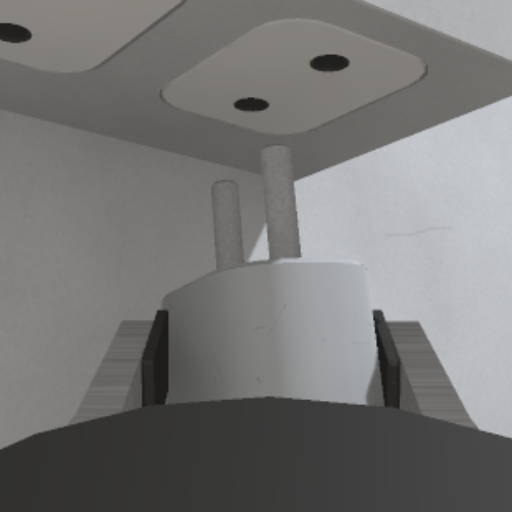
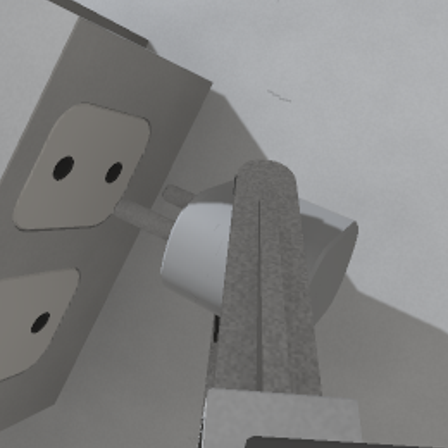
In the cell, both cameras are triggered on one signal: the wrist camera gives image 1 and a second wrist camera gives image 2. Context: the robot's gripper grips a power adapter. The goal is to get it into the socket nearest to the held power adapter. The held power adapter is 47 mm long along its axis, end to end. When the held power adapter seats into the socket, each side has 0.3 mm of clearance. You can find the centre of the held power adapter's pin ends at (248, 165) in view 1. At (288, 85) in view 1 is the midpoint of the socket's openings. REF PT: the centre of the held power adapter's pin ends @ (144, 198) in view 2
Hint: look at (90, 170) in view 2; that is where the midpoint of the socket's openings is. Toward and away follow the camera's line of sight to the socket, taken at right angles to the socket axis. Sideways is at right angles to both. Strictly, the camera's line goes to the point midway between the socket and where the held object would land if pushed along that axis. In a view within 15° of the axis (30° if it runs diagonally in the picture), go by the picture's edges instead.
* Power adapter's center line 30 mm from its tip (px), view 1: (265, 370)
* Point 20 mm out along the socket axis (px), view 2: (160, 213)
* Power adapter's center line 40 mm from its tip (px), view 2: (299, 269)
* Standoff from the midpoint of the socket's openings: 11 mm
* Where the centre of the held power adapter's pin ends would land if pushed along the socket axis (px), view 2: (108, 177)
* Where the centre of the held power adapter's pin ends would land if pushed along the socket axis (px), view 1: (249, 100)
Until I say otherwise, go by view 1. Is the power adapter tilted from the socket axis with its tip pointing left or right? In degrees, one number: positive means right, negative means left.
-5
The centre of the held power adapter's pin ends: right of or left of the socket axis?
Left
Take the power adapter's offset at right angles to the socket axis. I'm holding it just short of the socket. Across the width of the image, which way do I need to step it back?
To the right.
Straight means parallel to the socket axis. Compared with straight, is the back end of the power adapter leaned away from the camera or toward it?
Away from the camera
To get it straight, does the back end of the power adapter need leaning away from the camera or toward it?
Toward the camera
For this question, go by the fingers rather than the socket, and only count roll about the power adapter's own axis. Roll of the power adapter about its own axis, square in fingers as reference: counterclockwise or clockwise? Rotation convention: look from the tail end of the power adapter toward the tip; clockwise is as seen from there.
Clockwise
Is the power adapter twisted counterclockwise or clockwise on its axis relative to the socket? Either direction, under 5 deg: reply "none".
Counterclockwise
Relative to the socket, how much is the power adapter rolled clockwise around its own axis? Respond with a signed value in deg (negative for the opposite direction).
-12
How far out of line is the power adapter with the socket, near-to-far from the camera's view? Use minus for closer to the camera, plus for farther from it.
+6 mm
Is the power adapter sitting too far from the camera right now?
Yes
